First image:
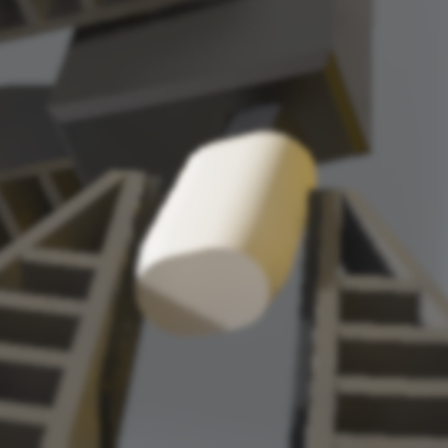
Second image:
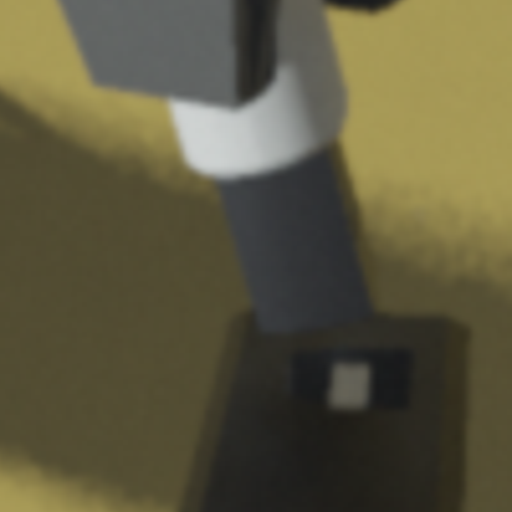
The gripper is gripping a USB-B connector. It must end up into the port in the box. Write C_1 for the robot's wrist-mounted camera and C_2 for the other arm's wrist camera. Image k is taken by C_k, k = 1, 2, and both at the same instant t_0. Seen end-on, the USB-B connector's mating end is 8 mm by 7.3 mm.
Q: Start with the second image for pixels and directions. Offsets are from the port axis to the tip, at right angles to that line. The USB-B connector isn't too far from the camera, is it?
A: Yes, it is.
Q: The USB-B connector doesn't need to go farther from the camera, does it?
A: No, it doesn't.
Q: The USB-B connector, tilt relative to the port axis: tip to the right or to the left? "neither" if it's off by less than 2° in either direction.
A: Right
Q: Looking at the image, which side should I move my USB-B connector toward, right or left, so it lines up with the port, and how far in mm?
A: Right, 1.9 mm
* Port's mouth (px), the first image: (260, 134)
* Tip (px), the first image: (268, 138)
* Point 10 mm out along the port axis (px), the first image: (254, 186)
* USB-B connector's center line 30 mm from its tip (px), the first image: (219, 251)
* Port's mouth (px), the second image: (349, 376)
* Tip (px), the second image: (319, 305)
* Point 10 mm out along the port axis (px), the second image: (352, 230)
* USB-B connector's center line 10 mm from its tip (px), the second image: (278, 162)
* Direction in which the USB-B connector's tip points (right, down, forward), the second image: [0.24, 0.96, 0.16]
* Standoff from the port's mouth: 4.0 mm
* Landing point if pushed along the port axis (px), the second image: (319, 362)
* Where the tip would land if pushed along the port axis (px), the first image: (270, 117)
